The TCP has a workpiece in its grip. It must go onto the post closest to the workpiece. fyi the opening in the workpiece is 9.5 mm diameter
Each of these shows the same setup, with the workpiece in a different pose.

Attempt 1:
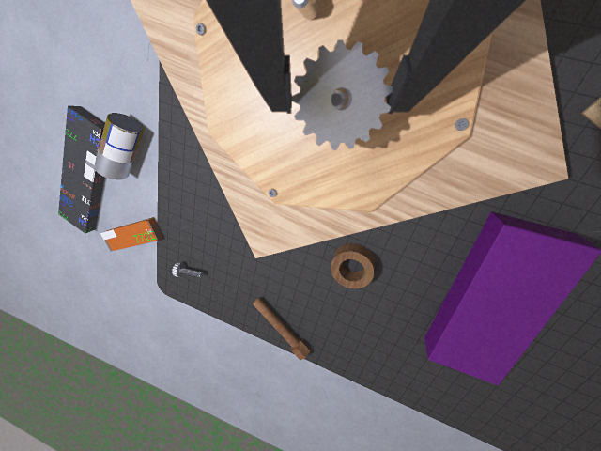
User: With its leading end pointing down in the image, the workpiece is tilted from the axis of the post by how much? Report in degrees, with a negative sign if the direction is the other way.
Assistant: -1
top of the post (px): [335, 99]

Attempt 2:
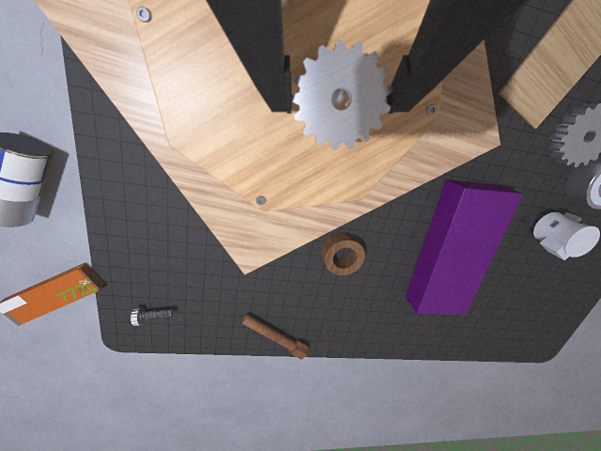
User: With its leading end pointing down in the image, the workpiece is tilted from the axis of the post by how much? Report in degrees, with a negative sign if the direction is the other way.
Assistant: 1
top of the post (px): [336, 95]

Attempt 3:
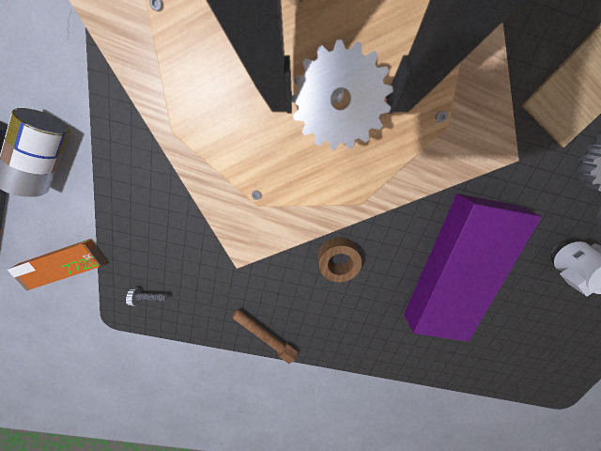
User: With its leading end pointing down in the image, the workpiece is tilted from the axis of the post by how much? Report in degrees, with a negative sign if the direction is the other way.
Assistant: 0
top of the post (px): [335, 92]

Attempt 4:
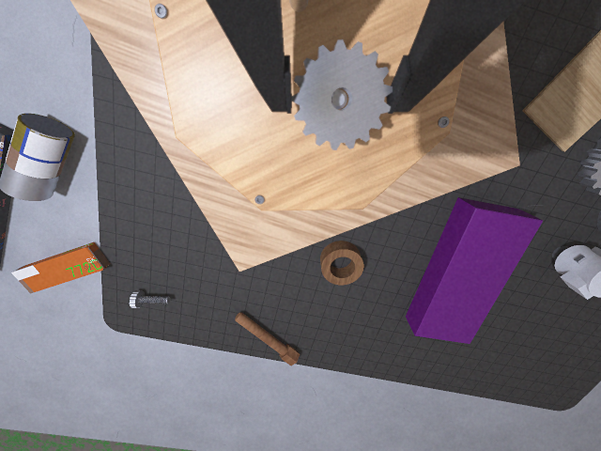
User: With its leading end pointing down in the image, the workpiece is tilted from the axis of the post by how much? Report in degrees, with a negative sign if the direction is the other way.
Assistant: 0
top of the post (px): [338, 99]

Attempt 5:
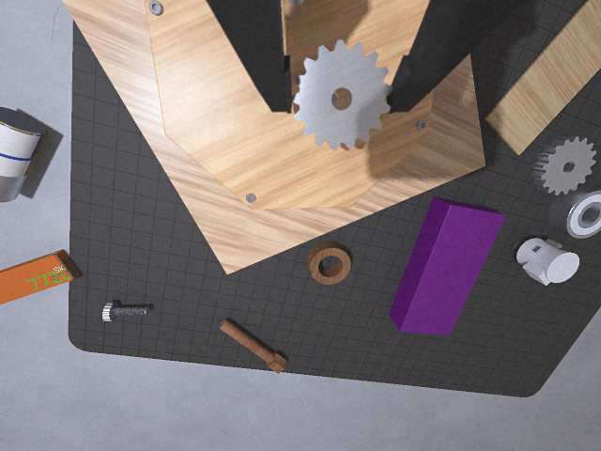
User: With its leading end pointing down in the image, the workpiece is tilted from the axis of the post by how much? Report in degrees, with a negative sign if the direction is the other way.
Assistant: -3
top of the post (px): [331, 99]

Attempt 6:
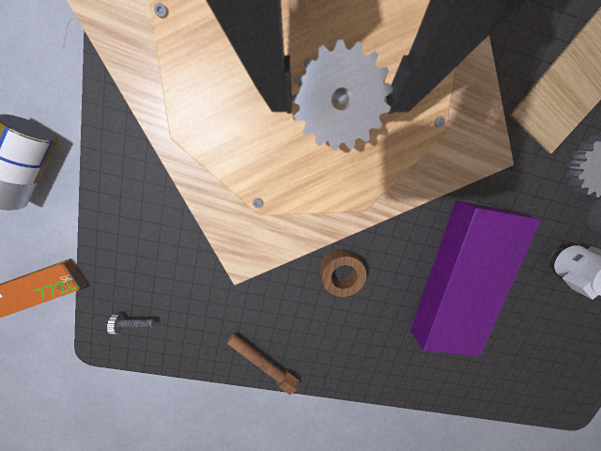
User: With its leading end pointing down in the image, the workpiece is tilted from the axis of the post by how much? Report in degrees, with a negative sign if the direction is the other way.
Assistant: -7
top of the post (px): [340, 94]

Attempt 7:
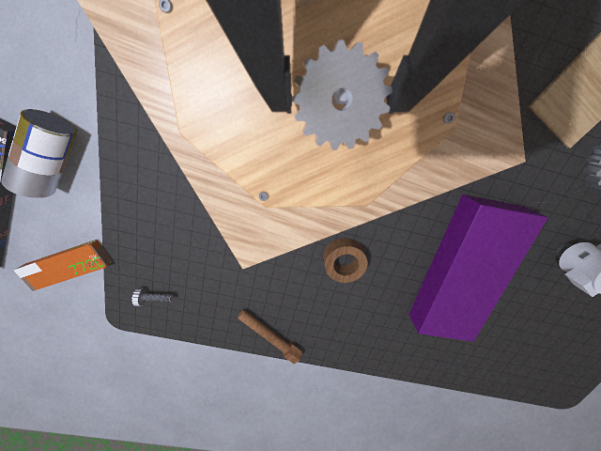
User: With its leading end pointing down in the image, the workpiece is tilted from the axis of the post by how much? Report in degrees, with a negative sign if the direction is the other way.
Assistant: -2
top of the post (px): [344, 94]

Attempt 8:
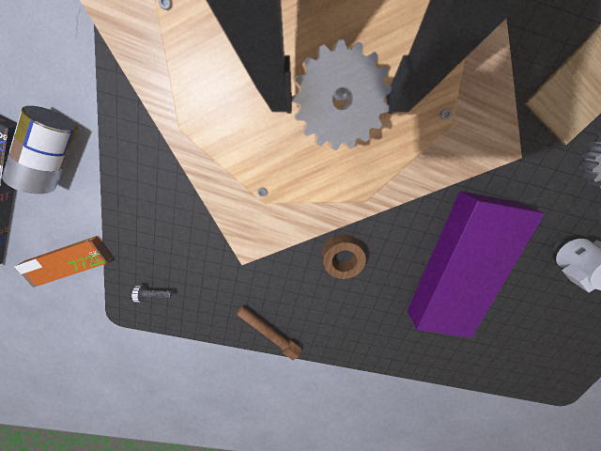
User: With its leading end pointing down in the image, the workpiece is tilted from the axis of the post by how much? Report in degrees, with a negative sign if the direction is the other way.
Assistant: 0
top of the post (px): [341, 90]
